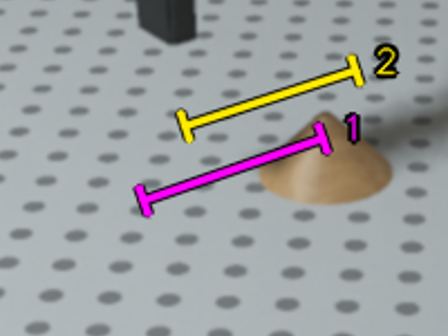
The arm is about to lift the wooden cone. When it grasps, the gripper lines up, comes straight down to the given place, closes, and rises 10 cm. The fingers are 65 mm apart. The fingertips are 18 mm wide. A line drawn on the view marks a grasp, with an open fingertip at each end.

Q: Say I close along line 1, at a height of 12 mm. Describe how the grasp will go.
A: A finger hits the wooden cone on the way in.
